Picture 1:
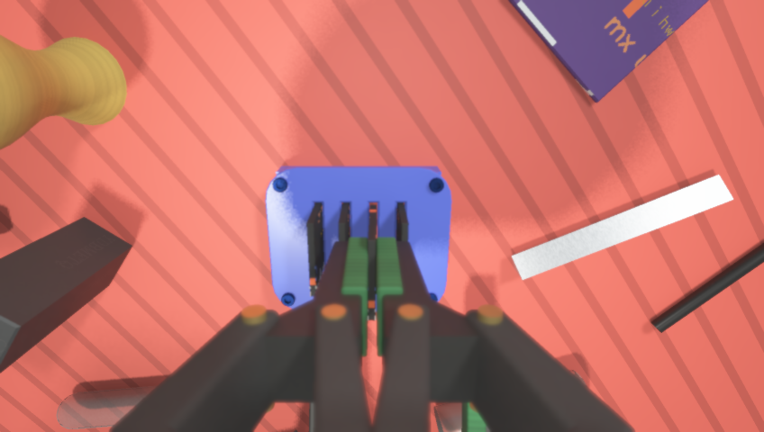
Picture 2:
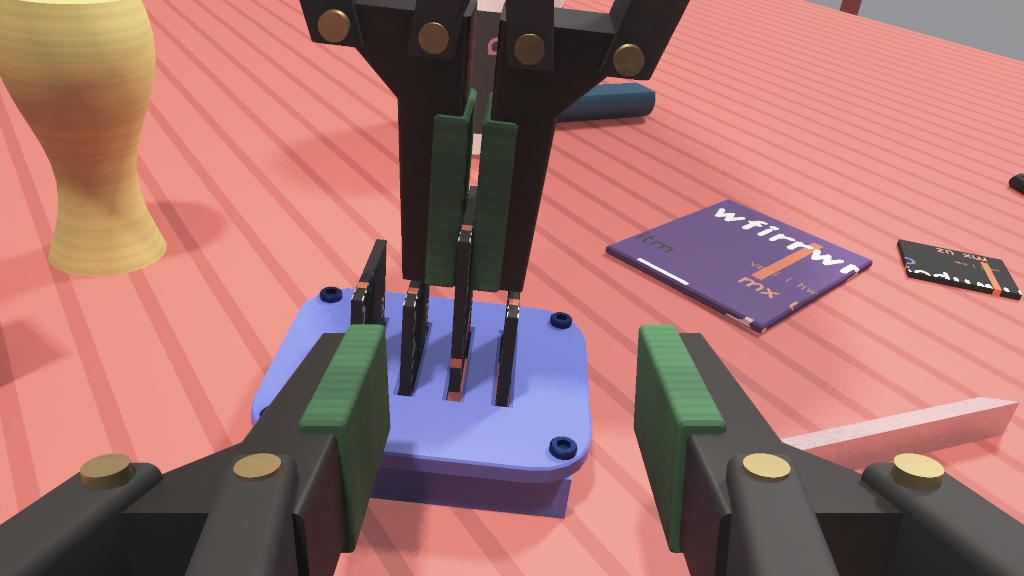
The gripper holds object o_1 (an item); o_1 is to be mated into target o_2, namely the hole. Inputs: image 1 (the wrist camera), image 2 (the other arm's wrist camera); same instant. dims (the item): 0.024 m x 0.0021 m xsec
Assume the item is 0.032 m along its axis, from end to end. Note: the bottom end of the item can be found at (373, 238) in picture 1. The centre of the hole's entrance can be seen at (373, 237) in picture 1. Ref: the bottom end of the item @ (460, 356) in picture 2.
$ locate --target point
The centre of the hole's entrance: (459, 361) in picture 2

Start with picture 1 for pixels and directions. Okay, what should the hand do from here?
It's lined up and straight, so push it straight in.
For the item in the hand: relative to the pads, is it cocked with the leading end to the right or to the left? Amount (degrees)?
1 degree right
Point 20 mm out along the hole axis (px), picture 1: (373, 262)
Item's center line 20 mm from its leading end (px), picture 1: (372, 263)
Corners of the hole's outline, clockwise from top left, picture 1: (369, 203), (377, 203), (377, 270), (369, 270)
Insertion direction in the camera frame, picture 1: [0.00, -0.32, 0.95]
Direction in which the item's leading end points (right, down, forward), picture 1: [0.02, -0.32, 0.95]
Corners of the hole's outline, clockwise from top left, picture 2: (459, 327), (471, 328), (460, 399), (445, 398)
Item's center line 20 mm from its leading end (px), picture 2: (466, 269)
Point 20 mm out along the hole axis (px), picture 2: (467, 274)
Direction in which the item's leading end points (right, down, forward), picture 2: [-0.09, 0.86, 0.50]
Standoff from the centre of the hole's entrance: 1.0 mm
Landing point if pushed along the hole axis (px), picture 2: (459, 360)
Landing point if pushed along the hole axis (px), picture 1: (373, 237)
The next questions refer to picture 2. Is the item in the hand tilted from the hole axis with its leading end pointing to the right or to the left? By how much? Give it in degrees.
1 degree right
